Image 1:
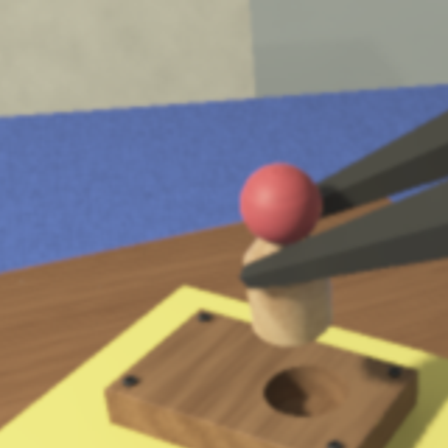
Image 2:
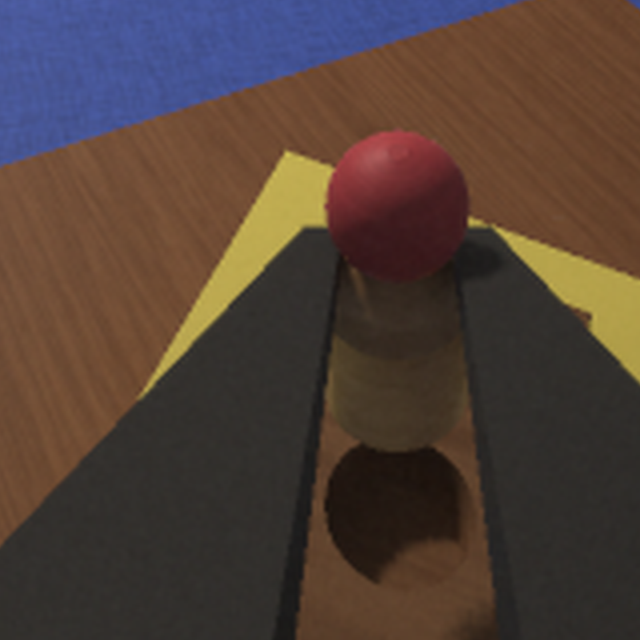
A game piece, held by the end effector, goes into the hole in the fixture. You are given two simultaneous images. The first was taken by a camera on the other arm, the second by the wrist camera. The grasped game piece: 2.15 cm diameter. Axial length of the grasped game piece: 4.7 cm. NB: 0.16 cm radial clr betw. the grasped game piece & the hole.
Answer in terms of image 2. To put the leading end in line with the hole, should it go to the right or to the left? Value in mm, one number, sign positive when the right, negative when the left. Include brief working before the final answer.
Leading end at (397, 385), hole at (400, 508)
Gap along the axis ≈ 27.5 mm
Pushed straight in, it lands at (367, 494)
Its miss has a component of 35.9 px to the left
Scale that way ≈ 6.31 px/mm
Offset = 35.9 / 6.31 = 5.7 mm
So: 5.7
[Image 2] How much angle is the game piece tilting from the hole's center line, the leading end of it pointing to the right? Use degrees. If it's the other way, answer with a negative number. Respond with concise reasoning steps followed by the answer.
Leading end at (397, 385)
30 mm back along its center line: (397, 243)
If it were straight, that would be at (435, 244)
The difference has a component of 37.3 px to the left
At about 7.39 px/mm, that's 37.3 / 7.39 = 5.0 mm
Its rear end leans asin(5.0 / 30) = 10° that way, so its leading end points to the right
So: 10
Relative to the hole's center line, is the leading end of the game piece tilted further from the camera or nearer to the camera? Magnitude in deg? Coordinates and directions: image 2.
further, 3°
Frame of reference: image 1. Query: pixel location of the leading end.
(292, 319)
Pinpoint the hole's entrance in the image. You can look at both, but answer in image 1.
(306, 390)
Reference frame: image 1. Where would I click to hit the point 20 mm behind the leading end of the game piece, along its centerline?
(286, 260)
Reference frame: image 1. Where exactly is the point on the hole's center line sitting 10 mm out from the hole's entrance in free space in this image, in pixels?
(305, 362)
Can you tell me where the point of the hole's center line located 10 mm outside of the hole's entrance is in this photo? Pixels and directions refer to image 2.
(412, 470)
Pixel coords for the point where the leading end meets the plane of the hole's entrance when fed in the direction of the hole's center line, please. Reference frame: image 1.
(296, 401)
